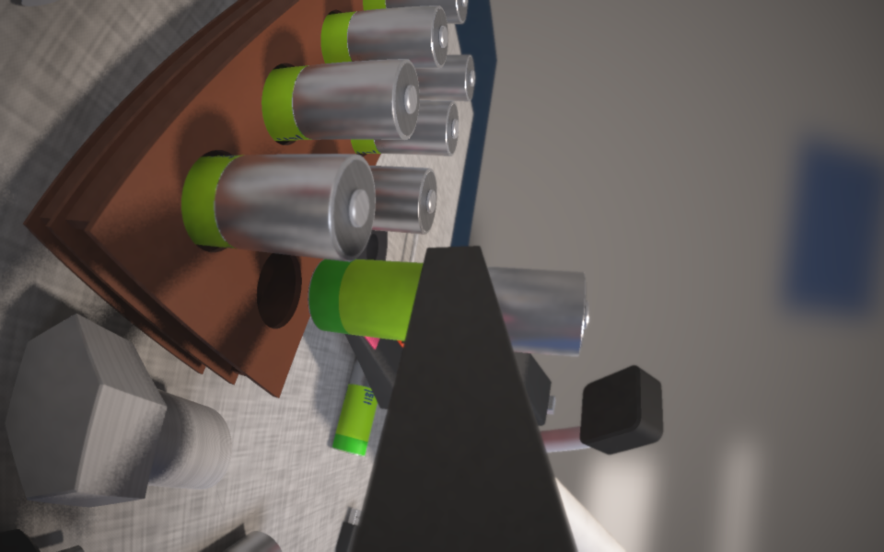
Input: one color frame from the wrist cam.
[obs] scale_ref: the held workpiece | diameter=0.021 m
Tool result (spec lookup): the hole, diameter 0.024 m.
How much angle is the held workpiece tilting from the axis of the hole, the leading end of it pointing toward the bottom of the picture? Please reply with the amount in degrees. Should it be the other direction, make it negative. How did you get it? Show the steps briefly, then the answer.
Leading end at (326, 294)
50 mm back along its center line: (502, 308)
If it were straight, that would be at (502, 318)
The difference has a component of 9.5 px toward the top of the picture
At about 3.94 px/mm, that's 9.5 / 3.94 = 2.4 mm
Its rear end leans asin(2.4 / 50) = 3° that way, so its leading end points toward the bottom of the picture
Answer: 3

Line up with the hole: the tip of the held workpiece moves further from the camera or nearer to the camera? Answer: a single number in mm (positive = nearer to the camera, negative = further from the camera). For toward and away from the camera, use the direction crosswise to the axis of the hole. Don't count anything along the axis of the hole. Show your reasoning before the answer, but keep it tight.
Leading end at (326, 294), hole at (280, 288)
Gap along the axis ≈ 14.4 mm
Pushed straight in, it lands at (285, 288)
Its miss has a component of 4.2 px further from the camera
Scale that way ≈ 1.81 px/mm
Offset = 4.2 / 1.81 = 2.3 mm
Answer: 2.3

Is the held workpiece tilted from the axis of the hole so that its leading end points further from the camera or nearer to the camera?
Further

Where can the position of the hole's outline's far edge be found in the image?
(301, 291)

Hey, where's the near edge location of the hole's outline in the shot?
(257, 285)

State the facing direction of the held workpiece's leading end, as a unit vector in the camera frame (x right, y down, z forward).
[-0.97, -0.06, 0.25]

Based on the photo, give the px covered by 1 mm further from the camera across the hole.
1.8
